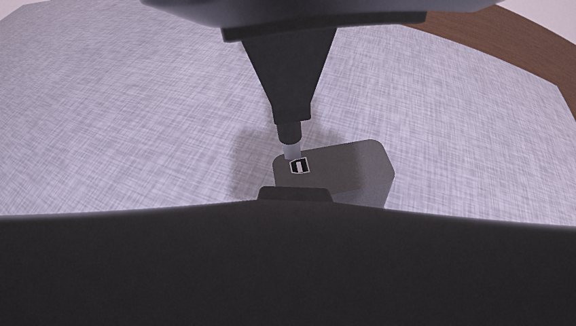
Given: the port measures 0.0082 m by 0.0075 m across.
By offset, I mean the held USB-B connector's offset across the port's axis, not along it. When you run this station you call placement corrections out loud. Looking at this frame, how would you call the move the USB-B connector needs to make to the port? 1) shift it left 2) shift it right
2
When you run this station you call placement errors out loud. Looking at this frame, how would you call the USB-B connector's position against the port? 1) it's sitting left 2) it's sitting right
1
